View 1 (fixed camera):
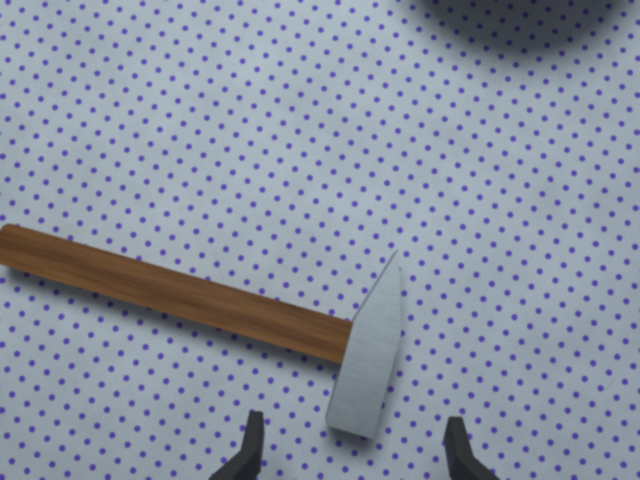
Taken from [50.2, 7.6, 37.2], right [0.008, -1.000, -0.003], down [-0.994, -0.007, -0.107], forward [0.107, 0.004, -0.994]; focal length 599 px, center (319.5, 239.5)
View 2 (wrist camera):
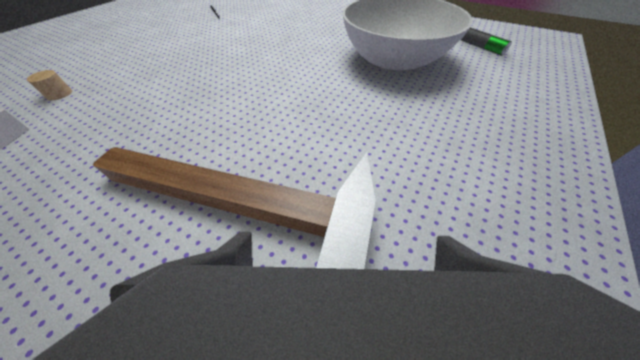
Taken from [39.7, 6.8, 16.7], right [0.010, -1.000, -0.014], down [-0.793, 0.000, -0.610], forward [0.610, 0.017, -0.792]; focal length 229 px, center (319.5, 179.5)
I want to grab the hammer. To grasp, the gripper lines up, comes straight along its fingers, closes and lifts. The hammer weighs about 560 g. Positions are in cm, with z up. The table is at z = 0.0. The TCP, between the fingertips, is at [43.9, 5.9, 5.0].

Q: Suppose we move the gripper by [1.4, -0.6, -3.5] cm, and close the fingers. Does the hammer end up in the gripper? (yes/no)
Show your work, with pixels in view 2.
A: Open fingertips: [277, 248] and [417, 252]
Their height above the table: 1.5 cm
Way in: clear.
The fingers overlap it by 2.7 cm from their tips.
Width at the pads: 3.3 cm
Once gripped, the pads press on it head-on.
Weight: about 560 g
Center of mass: [331, 220]
The pads can hold that.
Answer: yes

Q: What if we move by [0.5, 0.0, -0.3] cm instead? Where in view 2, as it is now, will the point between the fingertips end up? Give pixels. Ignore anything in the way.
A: [342, 246]

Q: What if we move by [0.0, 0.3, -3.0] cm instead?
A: [335, 270]

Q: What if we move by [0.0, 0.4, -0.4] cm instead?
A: [334, 255]

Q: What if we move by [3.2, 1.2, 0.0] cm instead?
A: [320, 200]
